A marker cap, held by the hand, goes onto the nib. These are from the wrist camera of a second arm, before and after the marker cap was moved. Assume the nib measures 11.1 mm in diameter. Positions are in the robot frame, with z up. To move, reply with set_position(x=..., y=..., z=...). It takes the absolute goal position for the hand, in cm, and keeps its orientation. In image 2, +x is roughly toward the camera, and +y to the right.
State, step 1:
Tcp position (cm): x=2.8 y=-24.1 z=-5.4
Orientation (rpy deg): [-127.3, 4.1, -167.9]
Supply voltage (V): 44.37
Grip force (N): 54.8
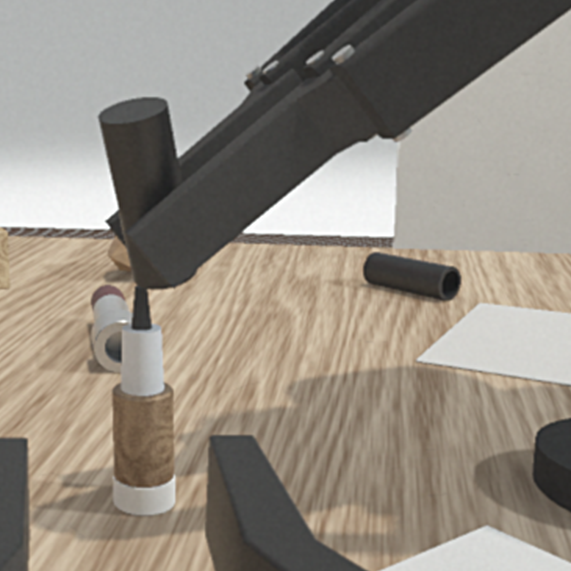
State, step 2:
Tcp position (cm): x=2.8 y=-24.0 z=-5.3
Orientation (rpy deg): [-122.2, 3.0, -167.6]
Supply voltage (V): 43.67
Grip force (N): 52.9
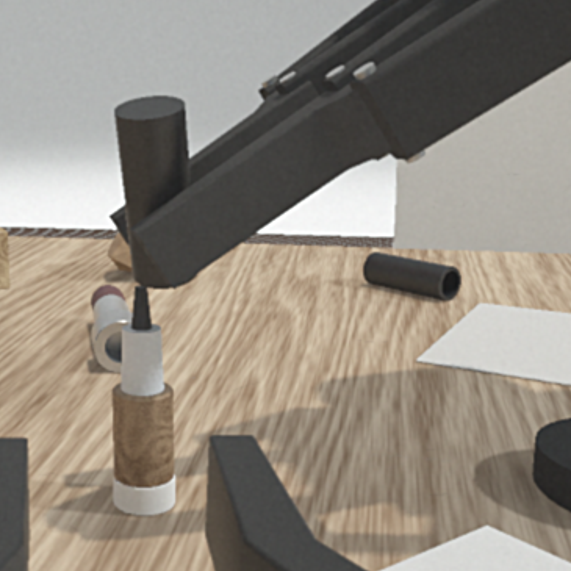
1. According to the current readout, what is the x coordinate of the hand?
2.8 cm
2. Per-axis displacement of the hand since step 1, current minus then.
x=0.0 y=0.1 z=0.1
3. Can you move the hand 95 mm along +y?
set_position(x=2.8, y=-14.5, z=-5.3)
